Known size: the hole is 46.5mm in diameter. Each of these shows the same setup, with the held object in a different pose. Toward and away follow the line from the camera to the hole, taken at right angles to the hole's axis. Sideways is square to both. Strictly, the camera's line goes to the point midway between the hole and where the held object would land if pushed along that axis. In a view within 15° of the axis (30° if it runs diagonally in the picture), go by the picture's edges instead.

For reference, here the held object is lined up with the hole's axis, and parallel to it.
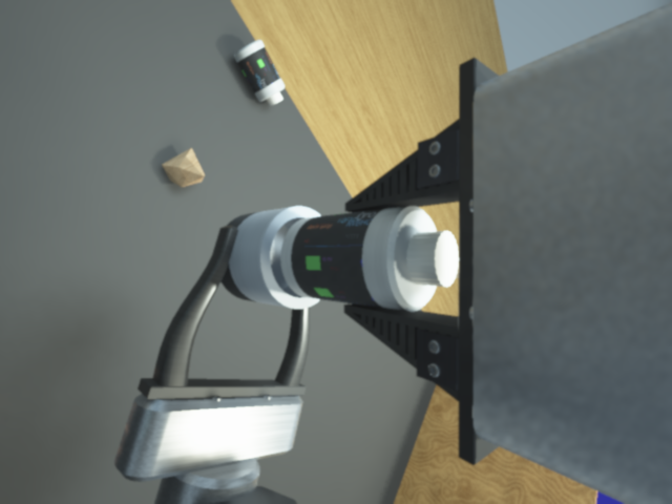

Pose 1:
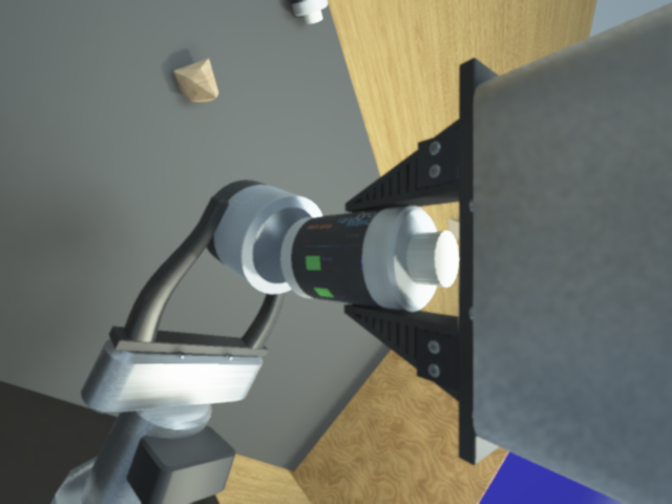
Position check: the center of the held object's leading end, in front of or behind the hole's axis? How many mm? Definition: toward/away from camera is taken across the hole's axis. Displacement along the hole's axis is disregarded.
behind, 7 mm
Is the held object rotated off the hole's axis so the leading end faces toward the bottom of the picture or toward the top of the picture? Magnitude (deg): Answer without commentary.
down, 18°
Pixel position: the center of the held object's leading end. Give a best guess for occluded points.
[309, 257]

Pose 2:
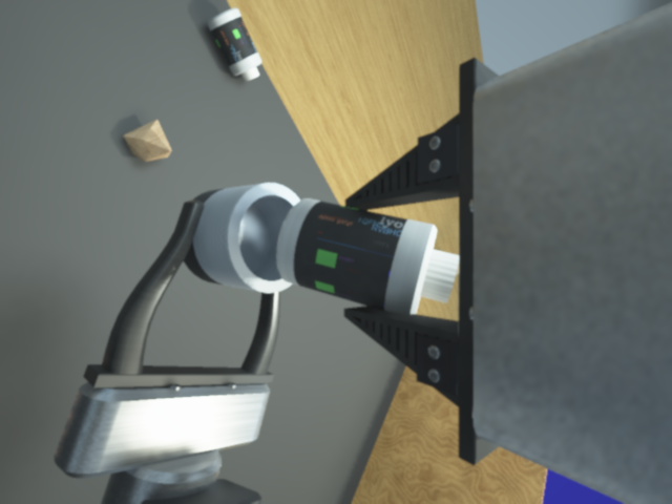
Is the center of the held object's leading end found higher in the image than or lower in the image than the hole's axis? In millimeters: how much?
lower, 1 mm
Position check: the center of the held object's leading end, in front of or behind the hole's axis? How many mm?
behind, 4 mm
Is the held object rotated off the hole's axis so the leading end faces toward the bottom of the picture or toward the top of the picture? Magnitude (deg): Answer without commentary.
up, 12°
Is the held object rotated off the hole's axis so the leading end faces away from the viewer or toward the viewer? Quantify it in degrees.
toward, 20°
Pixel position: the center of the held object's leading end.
[296, 239]

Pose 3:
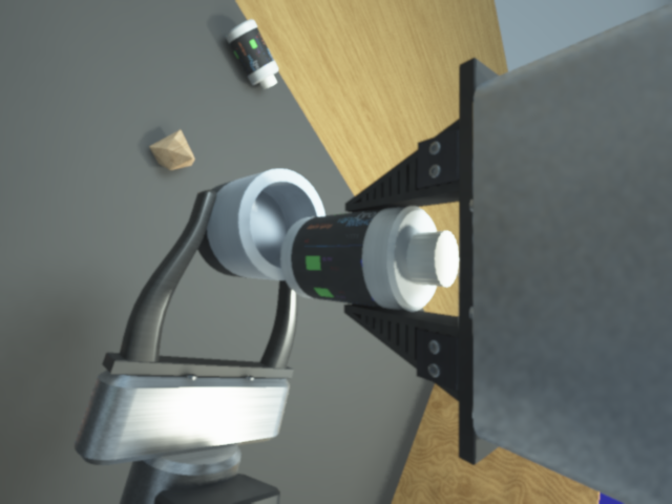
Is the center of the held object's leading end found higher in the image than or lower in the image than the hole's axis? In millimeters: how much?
lower, 18 mm
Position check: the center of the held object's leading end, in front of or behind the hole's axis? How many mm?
behind, 15 mm
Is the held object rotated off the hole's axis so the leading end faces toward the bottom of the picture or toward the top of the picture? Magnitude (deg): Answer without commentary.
0°
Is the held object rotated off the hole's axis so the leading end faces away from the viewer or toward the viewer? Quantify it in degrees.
0°
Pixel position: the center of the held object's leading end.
[309, 257]
